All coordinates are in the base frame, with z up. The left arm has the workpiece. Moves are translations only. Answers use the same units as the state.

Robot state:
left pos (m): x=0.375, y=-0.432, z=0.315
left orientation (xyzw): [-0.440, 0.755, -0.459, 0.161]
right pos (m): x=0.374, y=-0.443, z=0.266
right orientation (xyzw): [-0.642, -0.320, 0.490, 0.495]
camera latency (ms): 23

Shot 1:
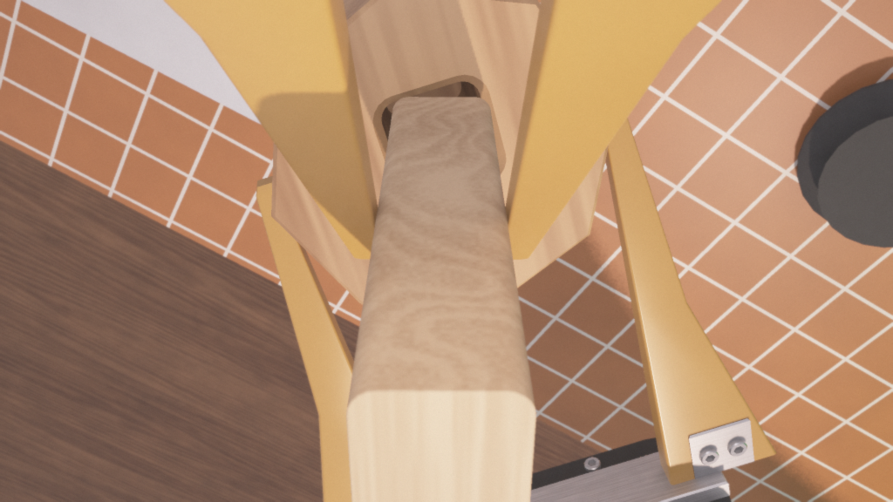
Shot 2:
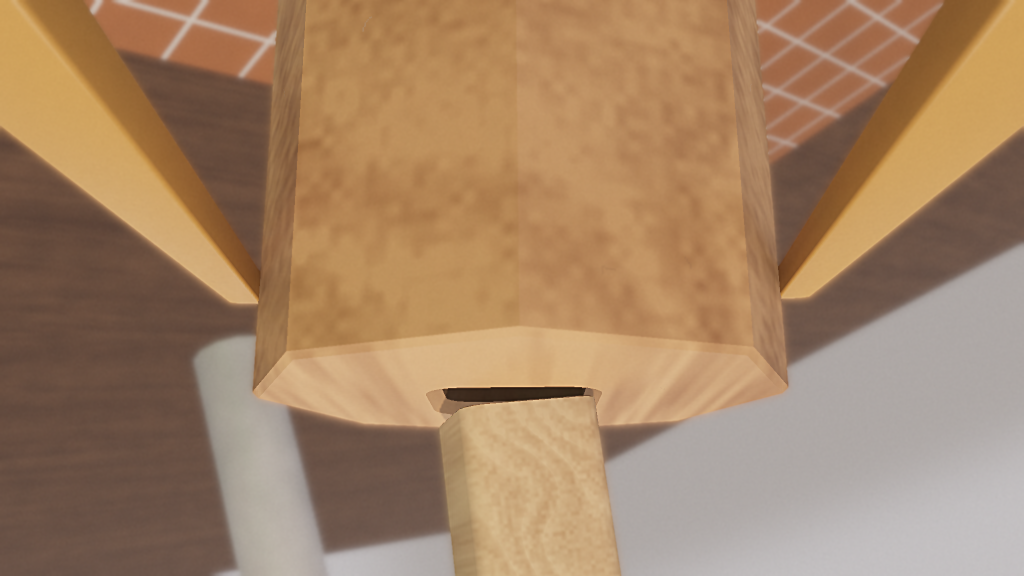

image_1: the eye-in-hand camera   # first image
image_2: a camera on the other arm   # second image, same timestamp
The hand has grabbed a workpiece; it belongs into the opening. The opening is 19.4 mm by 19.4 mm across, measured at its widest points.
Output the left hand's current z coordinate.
0.315 m
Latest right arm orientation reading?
[-0.642, -0.320, 0.490, 0.495]
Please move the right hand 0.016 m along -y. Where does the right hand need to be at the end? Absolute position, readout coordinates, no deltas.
x=0.374, y=-0.459, z=0.266
